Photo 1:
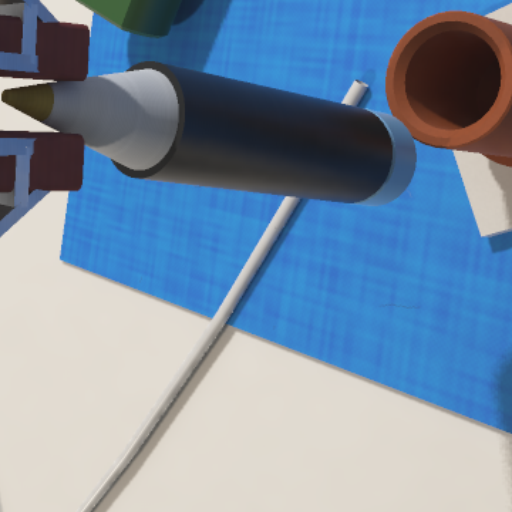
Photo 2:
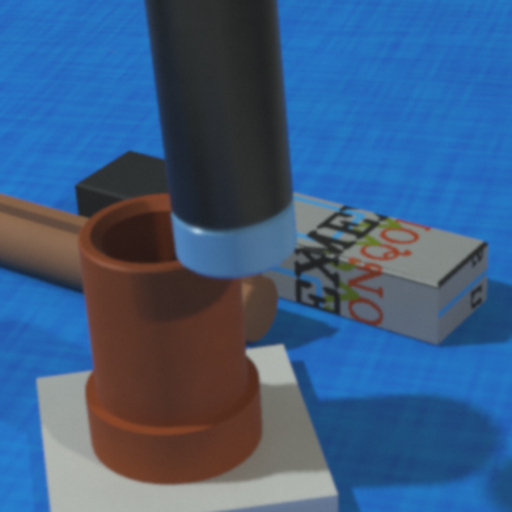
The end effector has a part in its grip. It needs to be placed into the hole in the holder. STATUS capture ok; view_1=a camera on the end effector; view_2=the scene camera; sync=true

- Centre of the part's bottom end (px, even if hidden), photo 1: (375, 159)
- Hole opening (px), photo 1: (446, 79)
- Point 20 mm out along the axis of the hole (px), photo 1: (383, 65)
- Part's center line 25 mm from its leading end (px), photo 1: (292, 145)
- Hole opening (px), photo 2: (157, 229)
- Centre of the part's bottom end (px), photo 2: (237, 251)
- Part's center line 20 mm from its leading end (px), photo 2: (224, 127)
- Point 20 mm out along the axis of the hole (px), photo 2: (146, 113)
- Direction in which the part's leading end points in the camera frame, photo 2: [0.15, 0.83, 0.53]
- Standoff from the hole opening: 3 mm
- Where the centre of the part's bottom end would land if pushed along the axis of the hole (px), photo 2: (238, 271)
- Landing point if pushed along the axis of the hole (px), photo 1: (386, 160)
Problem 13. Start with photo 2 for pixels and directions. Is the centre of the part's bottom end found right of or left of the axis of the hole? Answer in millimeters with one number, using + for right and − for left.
12
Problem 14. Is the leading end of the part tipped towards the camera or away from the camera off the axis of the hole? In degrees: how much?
0 deg
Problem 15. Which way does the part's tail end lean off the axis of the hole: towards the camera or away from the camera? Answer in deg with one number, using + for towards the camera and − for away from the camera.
0
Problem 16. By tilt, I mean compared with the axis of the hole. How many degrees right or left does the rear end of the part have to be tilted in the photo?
2° right.
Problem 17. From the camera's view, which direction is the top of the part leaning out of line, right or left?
Left
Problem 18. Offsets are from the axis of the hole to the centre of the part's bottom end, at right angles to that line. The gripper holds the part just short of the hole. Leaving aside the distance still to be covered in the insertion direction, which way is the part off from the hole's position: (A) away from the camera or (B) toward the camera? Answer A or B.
B
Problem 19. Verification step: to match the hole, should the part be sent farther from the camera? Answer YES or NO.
YES
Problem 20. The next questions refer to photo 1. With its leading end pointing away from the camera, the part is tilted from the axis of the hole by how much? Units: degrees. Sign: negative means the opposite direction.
0
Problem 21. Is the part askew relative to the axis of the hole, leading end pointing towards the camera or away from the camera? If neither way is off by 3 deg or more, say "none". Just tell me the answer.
none
